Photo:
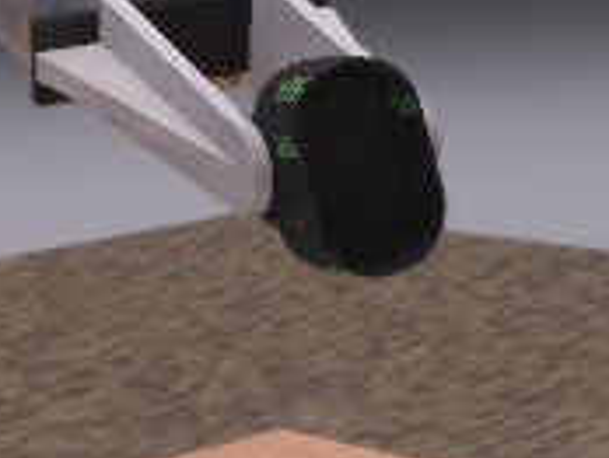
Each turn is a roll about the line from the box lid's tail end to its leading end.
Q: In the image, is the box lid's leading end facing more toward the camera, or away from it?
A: Toward
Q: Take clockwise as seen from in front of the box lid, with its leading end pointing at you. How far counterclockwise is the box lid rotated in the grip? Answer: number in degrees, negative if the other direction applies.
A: 9
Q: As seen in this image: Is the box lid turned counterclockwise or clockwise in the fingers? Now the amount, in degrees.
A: 9 deg counterclockwise
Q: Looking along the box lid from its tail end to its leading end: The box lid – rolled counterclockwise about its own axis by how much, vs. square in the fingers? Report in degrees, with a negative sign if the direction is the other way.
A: -9
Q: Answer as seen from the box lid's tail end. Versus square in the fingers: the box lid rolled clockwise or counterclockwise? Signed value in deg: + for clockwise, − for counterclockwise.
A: 9
